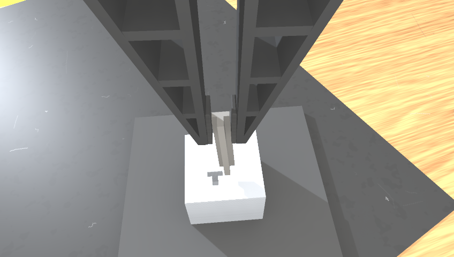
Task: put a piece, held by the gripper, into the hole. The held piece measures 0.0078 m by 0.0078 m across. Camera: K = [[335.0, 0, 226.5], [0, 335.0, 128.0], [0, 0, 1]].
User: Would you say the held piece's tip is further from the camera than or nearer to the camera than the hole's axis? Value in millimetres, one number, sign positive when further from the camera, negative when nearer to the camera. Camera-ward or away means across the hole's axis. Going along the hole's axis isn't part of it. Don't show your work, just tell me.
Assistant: 1.5

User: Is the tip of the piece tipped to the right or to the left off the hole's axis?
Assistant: Right

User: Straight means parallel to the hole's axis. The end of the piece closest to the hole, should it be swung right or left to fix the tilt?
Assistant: It should be swung left.
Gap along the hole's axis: 6.3 mm
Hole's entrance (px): [215, 178]
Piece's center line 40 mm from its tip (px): [220, 119]
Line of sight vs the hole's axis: 29 deg
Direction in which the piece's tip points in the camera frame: [0.07, 0.60, 0.79]
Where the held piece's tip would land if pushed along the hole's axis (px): [227, 174]
